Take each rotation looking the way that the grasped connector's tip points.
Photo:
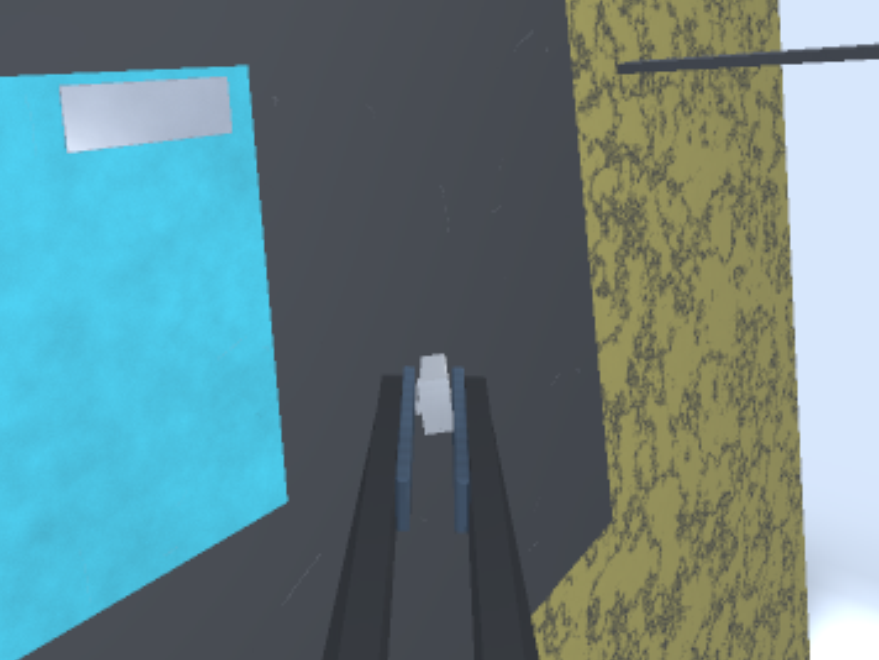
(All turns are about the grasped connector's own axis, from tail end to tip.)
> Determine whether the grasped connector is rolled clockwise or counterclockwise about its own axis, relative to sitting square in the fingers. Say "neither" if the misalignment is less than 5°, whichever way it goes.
Counterclockwise
